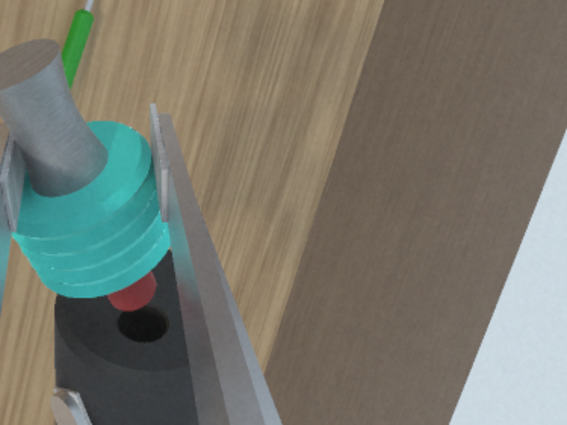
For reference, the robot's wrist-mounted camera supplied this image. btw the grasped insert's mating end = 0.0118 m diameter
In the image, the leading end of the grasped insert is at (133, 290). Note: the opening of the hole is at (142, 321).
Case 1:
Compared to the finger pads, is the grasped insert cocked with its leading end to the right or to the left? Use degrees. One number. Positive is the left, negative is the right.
-17
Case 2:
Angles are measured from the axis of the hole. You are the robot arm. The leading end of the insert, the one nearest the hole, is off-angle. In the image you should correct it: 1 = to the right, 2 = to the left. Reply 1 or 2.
2
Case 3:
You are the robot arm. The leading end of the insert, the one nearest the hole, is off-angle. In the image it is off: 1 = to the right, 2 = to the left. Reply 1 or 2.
1
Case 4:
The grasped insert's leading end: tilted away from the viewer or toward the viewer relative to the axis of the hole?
away
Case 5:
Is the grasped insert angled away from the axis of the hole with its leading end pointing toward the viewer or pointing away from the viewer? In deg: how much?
8 degrees away
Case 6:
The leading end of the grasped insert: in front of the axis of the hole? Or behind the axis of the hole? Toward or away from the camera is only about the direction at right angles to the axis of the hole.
in front
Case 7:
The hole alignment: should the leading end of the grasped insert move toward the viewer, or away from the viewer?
away
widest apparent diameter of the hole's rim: 49 px
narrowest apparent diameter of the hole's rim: 37 px
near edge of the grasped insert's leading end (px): (132, 310)
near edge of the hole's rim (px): (140, 340)
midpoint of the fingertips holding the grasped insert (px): (87, 131)
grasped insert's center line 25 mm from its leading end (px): (95, 217)
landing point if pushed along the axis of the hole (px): (129, 330)
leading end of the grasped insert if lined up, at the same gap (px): (146, 281)
